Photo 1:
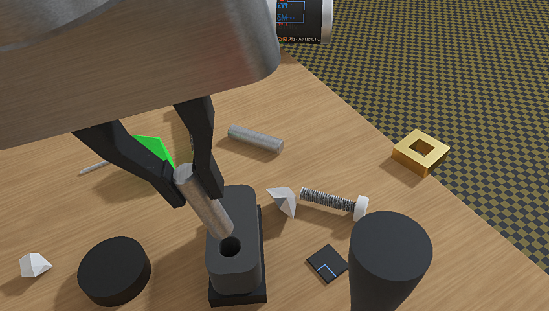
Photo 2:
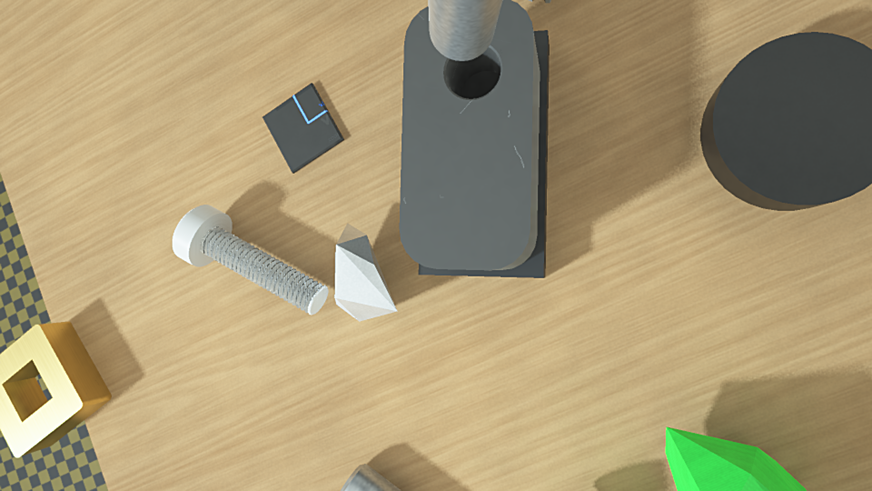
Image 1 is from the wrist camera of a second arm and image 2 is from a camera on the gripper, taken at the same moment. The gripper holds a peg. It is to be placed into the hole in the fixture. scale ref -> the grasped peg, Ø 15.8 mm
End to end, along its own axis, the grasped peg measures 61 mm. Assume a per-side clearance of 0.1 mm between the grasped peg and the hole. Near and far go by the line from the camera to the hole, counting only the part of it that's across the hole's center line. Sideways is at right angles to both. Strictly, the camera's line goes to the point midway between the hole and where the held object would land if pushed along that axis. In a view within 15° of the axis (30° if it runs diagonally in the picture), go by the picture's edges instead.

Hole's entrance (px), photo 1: [229, 246]
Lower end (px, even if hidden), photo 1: [223, 230]
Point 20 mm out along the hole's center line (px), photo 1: [225, 231]
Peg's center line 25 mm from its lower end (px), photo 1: [208, 208]
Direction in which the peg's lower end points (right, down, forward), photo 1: [0.27, 0.67, 0.70]
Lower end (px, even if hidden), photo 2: [461, 30]
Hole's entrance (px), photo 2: [472, 70]
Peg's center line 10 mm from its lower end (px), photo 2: [463, 13]
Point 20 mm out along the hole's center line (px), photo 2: [459, 44]
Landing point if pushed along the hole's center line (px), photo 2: [477, 64]
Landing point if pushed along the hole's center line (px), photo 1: [227, 248]
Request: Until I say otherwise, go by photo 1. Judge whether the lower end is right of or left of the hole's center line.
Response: Left
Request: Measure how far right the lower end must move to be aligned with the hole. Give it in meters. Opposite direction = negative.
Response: 0.002
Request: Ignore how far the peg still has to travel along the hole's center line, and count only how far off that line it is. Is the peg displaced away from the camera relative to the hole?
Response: No
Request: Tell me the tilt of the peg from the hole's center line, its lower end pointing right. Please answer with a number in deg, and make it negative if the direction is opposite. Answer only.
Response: 13
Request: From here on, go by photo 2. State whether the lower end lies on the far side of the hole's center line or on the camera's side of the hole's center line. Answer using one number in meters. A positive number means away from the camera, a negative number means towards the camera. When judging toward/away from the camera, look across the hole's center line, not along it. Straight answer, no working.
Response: 0.001
